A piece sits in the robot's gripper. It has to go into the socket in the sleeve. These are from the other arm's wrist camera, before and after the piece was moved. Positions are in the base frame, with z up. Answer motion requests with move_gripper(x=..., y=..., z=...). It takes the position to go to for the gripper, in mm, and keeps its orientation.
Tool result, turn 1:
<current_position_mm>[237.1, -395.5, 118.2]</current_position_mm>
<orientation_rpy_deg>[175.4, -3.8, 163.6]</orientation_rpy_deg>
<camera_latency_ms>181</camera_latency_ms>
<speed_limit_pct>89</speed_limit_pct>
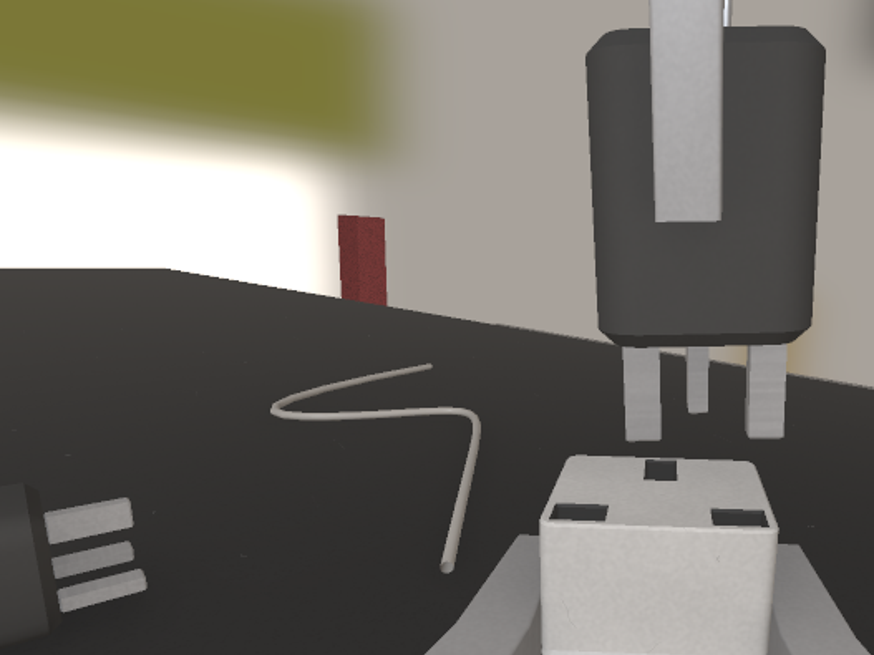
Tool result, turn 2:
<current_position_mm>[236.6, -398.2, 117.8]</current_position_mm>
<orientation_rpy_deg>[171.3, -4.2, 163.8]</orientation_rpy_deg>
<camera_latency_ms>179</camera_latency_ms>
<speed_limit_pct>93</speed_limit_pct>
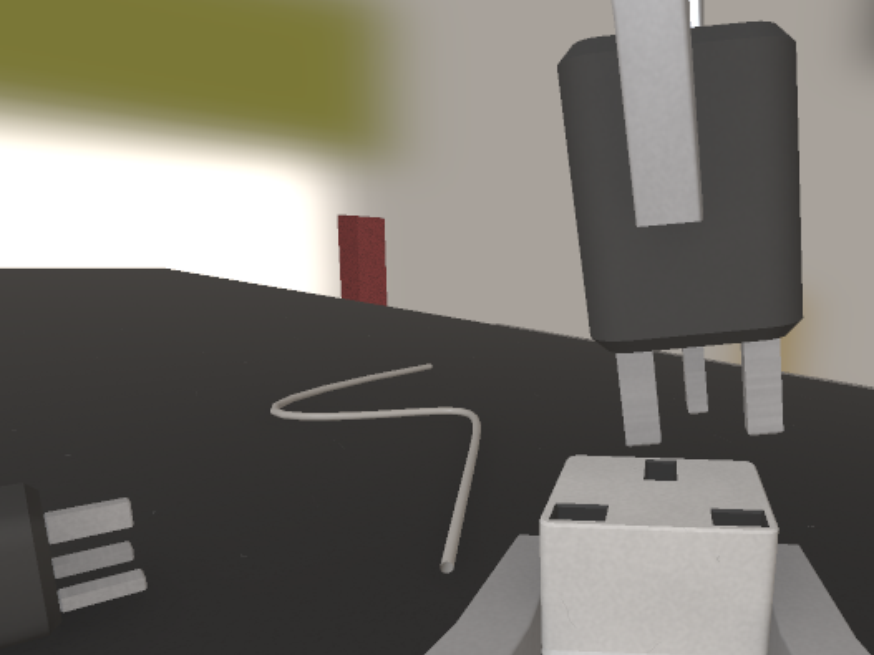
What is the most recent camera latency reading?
179 ms

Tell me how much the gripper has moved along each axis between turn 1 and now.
[-0.5, -2.7, -0.4]
